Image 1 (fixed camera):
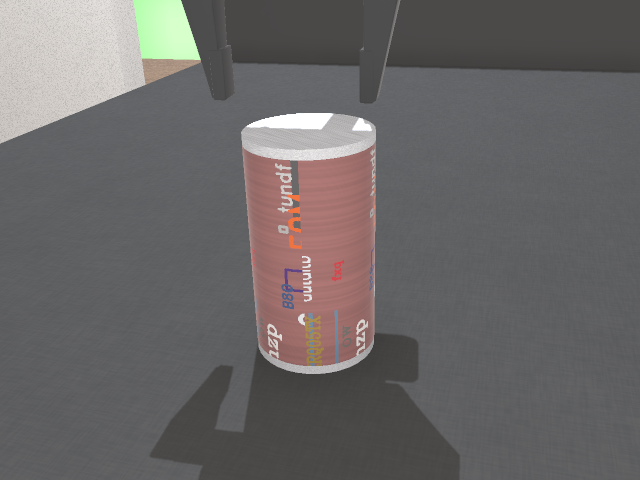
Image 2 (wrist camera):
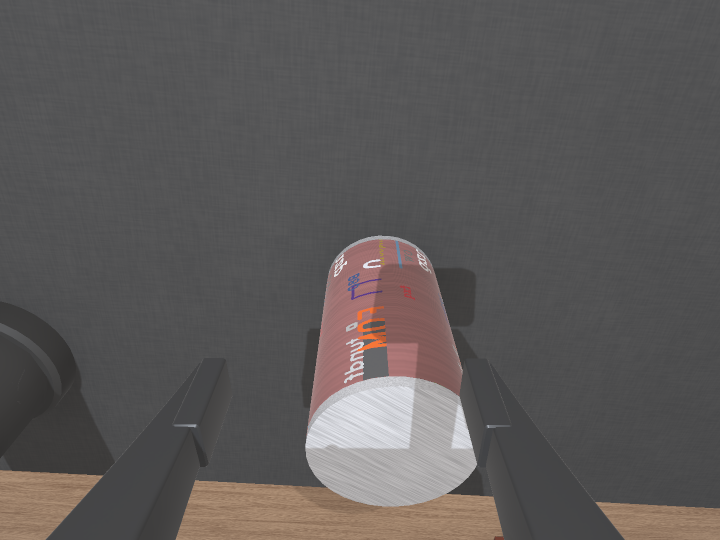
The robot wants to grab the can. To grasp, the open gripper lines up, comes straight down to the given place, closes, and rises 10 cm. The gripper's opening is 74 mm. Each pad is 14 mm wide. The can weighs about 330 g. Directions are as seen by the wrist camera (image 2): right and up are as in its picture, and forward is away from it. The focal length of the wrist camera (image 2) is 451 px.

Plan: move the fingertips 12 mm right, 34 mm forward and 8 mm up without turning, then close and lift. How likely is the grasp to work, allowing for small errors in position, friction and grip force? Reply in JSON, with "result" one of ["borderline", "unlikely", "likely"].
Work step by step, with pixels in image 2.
Open fingertips: (284, 337) and (471, 337)
Their height above the table: 94 mm
Way in: clear.
The fingers overlap it by 28 mm from their tips.
They meet a corner or a slope.
That's too steep for friction to hold.
Answer: {"result": "unlikely"}
